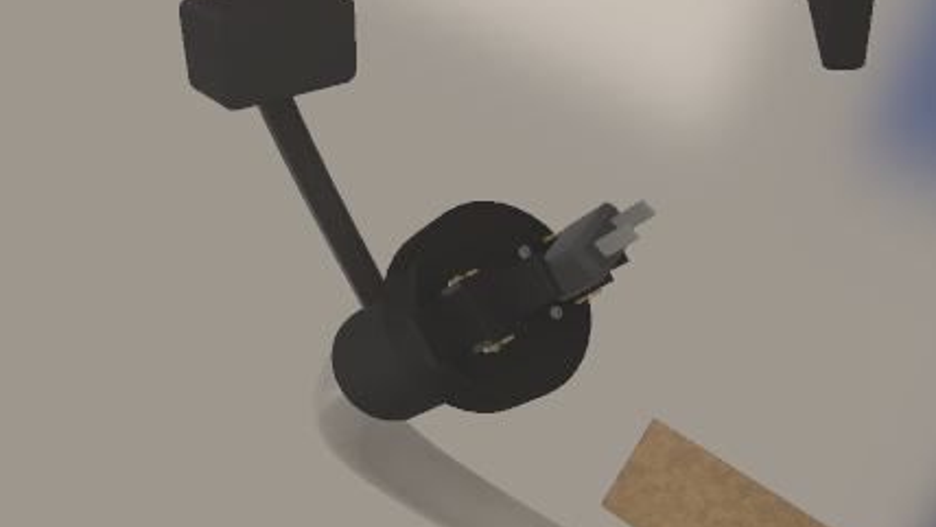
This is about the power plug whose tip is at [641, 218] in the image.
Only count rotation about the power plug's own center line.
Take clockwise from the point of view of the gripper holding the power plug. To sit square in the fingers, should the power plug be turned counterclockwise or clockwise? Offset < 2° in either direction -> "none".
counterclockwise
